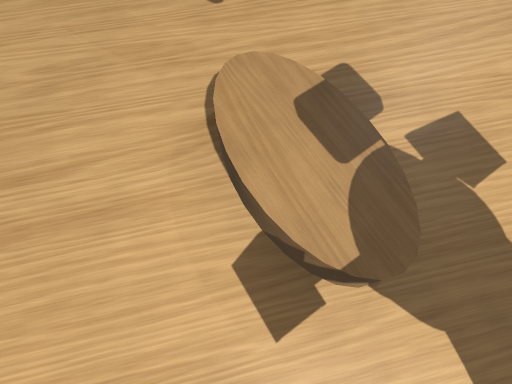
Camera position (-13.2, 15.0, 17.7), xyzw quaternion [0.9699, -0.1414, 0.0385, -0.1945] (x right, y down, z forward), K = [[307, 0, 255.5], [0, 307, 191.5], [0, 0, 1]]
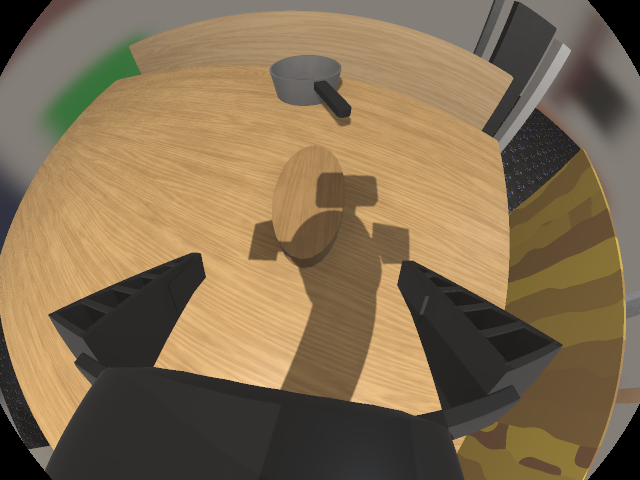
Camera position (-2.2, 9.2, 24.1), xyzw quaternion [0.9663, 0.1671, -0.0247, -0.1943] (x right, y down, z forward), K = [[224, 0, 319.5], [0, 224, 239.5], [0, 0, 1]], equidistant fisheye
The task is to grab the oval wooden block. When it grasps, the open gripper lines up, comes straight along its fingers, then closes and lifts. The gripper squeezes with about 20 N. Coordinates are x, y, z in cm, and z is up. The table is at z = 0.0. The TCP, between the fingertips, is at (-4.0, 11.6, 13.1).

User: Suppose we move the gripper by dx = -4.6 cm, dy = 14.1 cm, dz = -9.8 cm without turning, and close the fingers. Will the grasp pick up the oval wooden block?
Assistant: Yes

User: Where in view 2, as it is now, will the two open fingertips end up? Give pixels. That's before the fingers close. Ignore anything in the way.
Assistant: (269, 170) and (356, 172)

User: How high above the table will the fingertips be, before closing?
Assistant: 3.3 cm

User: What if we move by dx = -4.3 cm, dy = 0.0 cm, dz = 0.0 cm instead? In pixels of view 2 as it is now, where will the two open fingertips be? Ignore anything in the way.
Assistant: (156, 240) and (322, 247)

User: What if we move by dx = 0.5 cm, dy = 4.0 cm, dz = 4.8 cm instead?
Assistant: (211, 151) and (456, 163)

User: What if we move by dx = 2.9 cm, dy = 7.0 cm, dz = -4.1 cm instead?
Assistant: (301, 211) and (429, 218)

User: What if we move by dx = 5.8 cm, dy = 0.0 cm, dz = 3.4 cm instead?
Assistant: (293, 296) and (523, 286)
